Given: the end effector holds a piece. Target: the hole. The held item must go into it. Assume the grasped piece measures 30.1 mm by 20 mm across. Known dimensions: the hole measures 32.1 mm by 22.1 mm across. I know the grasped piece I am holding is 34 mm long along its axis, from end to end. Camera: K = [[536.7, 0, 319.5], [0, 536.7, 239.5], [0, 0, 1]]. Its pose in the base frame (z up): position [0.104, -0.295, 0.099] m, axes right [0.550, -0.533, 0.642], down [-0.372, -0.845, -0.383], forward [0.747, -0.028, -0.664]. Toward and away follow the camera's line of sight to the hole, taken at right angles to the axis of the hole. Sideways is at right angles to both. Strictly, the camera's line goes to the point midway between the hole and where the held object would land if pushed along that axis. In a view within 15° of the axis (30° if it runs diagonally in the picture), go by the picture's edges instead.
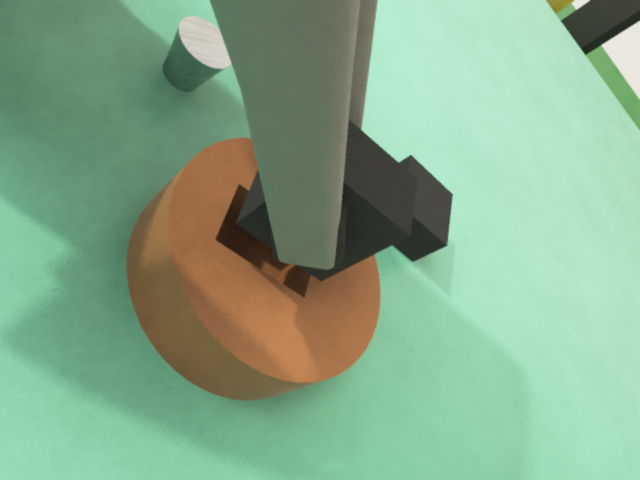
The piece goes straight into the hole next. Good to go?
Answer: Yes. It's lined up and straight, so guide it straight in.
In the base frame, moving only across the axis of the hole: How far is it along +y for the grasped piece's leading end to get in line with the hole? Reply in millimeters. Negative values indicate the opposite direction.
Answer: -0.7
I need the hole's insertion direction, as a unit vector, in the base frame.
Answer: [0.00, 0.00, -1.00]
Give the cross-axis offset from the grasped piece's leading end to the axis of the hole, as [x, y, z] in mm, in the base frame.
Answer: [0.2, -0.7, 0.0]
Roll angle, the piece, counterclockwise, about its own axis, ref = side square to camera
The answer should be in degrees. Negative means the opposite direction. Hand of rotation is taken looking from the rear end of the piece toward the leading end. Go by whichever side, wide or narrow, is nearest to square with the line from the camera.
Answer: +29
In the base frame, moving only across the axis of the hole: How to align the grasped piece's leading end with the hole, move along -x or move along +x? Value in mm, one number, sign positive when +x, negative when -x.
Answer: +0.2
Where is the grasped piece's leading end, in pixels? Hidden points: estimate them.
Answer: (288, 226)
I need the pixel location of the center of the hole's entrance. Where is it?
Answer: (271, 240)
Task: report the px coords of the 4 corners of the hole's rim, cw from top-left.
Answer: (239, 183), (319, 241), (304, 298), (215, 239)
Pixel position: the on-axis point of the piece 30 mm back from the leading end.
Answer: (362, 178)
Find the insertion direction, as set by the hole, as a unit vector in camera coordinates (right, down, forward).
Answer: [-0.64, 0.38, 0.66]
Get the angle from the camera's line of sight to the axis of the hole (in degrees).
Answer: 44 degrees
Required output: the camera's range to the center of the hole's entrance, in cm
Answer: 15.9 cm
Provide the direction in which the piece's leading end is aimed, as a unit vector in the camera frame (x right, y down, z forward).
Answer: [-0.64, 0.38, 0.67]
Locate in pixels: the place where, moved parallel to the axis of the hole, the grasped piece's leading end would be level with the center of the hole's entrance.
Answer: (269, 239)
